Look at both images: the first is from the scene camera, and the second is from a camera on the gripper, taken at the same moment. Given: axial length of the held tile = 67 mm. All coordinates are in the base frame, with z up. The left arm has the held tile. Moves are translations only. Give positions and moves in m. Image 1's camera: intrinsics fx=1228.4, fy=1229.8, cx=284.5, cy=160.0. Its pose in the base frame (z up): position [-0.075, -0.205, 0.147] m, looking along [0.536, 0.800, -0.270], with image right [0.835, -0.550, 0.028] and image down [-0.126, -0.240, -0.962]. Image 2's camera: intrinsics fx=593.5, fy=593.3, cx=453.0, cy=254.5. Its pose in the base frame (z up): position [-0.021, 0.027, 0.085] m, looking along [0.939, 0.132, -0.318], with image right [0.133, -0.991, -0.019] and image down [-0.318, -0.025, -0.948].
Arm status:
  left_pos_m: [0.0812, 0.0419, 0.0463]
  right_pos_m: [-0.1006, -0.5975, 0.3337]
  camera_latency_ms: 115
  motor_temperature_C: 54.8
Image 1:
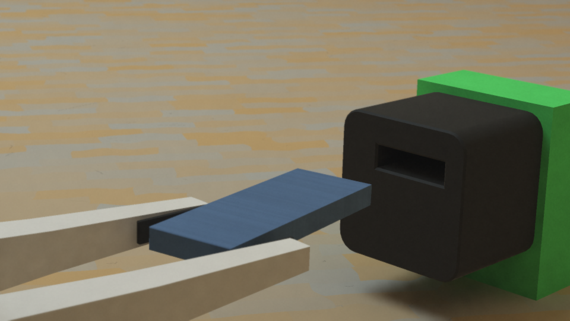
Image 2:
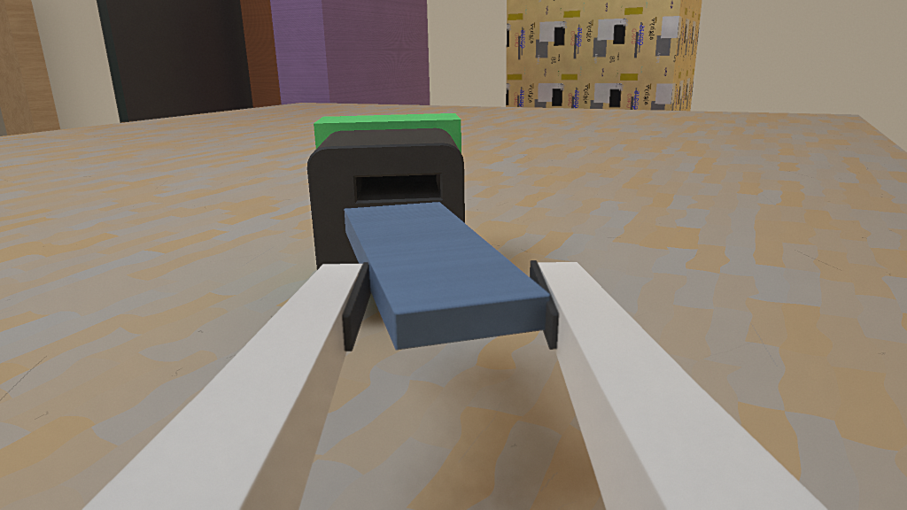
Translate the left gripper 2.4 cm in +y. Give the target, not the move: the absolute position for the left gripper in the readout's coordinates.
[0.0812, 0.0659, 0.0463]
